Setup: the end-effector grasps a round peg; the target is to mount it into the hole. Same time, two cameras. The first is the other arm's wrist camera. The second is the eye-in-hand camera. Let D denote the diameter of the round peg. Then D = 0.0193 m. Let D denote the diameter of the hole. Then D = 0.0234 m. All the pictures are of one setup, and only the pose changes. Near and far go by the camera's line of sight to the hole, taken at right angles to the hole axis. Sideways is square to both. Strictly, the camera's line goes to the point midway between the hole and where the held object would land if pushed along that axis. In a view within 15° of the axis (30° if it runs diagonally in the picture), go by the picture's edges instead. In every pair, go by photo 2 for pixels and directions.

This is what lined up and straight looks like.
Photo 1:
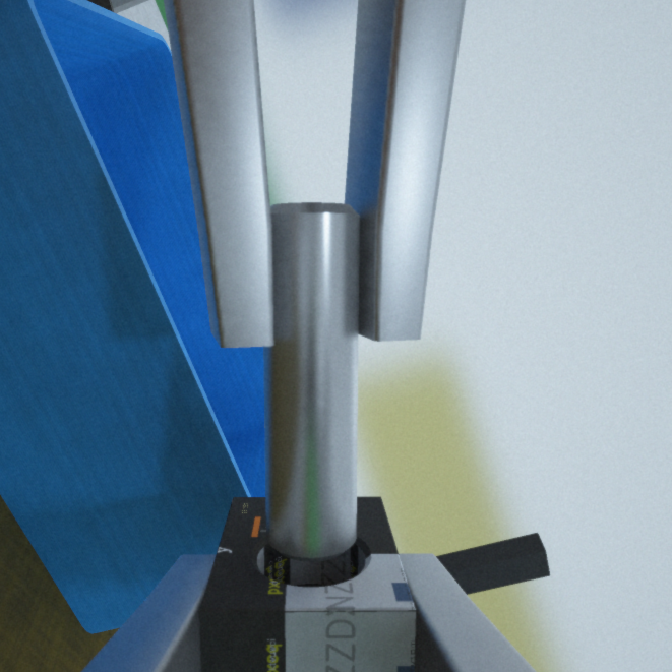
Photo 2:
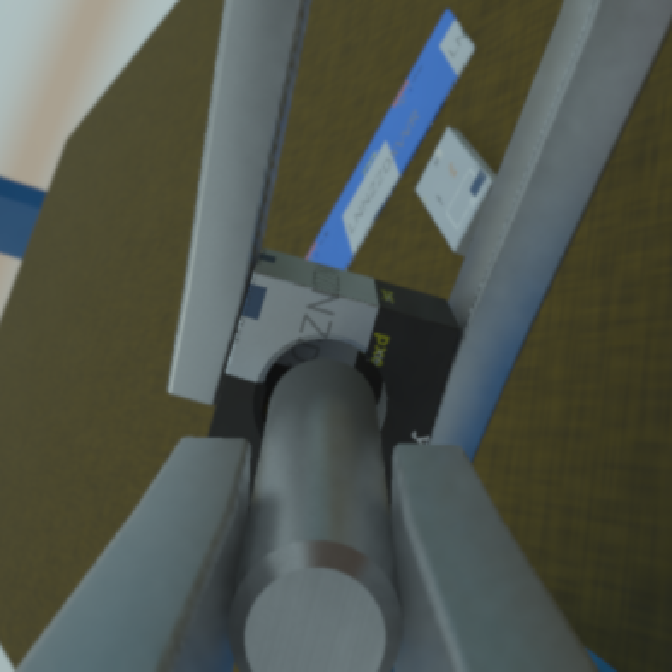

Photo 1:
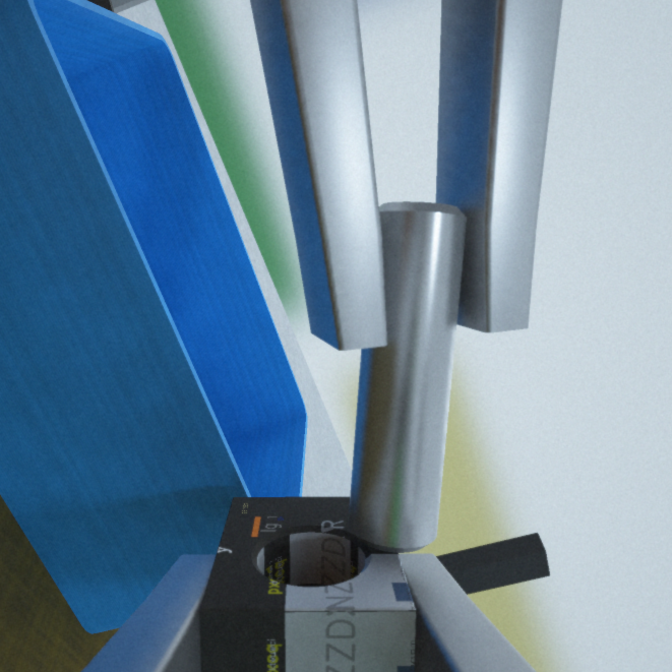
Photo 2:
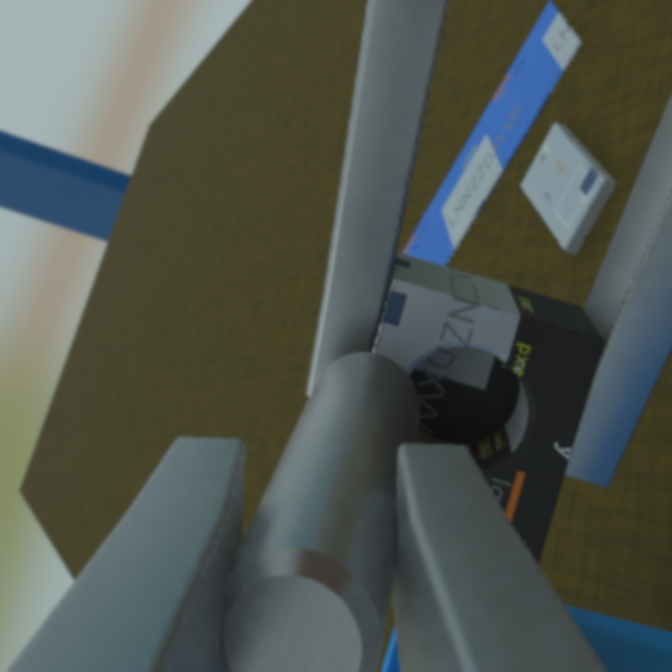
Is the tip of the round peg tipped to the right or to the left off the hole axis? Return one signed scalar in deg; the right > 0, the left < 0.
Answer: 4.3
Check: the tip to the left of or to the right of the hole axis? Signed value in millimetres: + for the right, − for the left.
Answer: -17
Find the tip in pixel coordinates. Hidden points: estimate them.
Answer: [367, 401]
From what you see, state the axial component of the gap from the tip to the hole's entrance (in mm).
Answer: 3

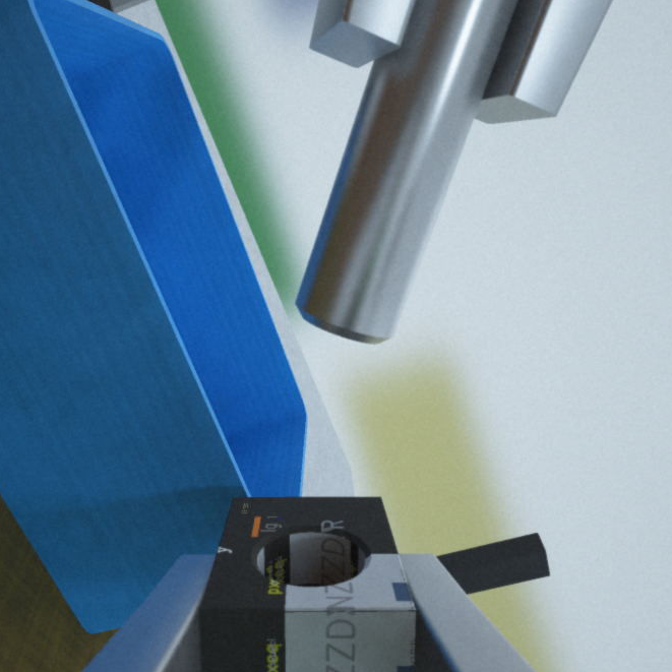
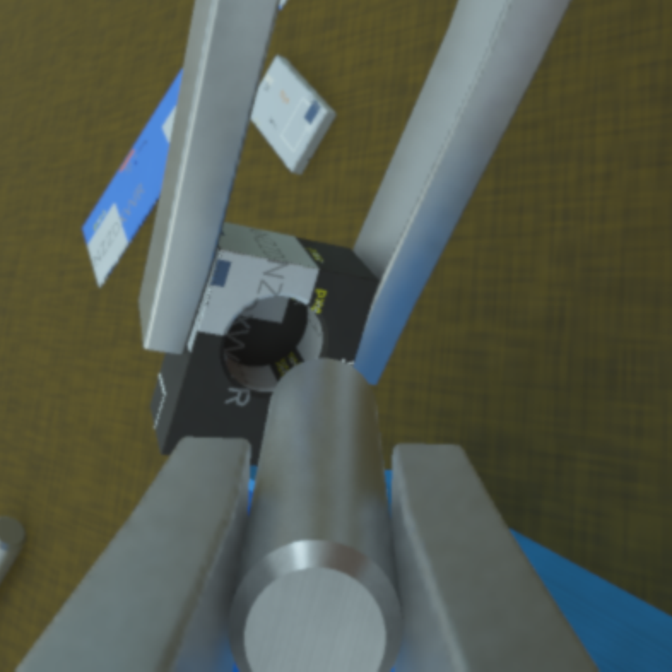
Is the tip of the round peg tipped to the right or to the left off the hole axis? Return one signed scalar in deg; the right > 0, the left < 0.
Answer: 10.5
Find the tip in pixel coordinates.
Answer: [323, 408]
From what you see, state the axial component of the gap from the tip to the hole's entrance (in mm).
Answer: 50

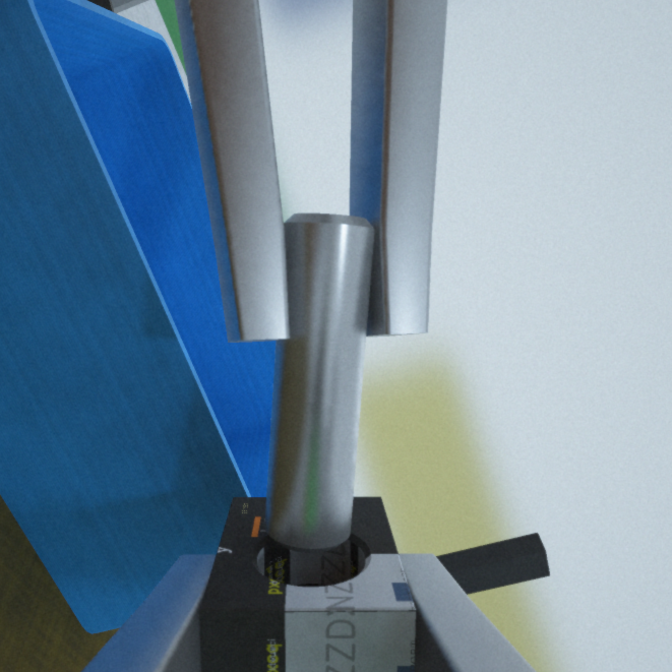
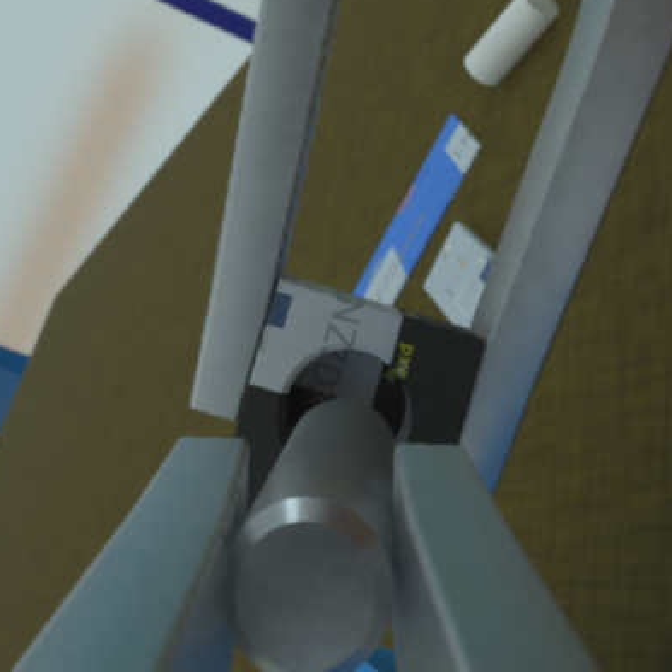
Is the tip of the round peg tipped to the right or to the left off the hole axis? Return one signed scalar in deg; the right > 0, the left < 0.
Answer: 4.2
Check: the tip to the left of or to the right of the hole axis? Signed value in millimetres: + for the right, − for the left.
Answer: -1
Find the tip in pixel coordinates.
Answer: [343, 453]
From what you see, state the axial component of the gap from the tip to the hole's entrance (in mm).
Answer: 1

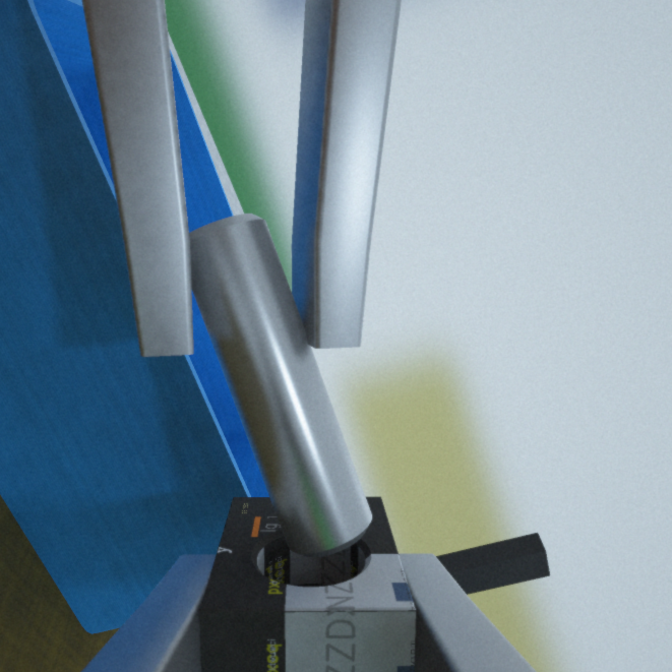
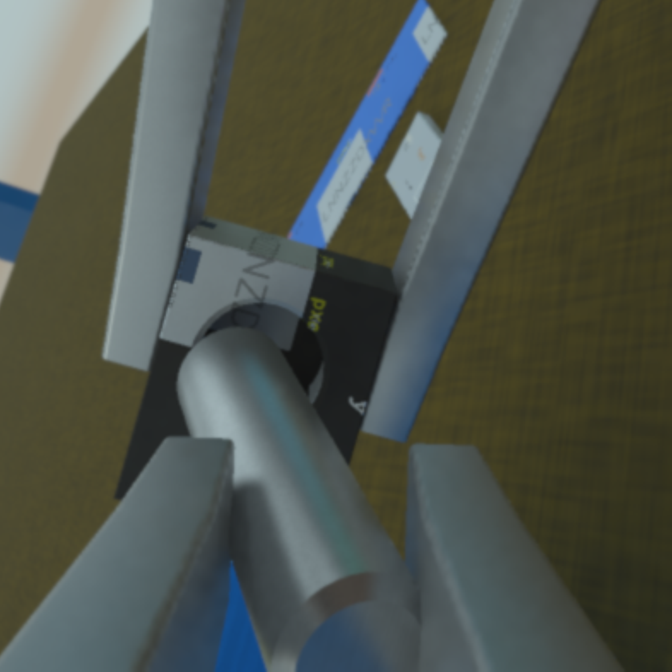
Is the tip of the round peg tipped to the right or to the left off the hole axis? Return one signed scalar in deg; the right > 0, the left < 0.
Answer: -19.7
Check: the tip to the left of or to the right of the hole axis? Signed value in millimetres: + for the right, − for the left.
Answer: -5
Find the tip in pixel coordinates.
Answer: [229, 374]
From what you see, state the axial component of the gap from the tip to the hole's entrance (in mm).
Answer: 3

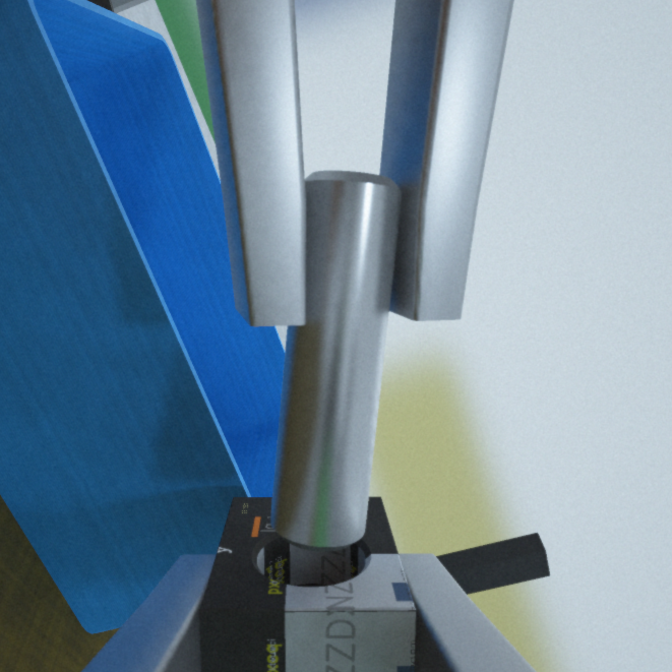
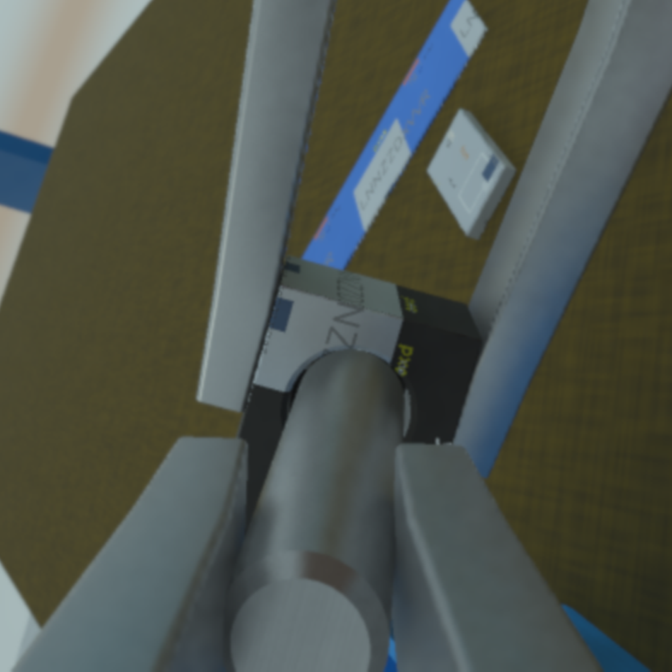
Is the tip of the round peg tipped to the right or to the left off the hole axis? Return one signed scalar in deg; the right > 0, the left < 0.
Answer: 5.4
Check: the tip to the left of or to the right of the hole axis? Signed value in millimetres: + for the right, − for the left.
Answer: 1
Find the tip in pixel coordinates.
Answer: [352, 398]
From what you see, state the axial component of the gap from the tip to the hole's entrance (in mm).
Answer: 7
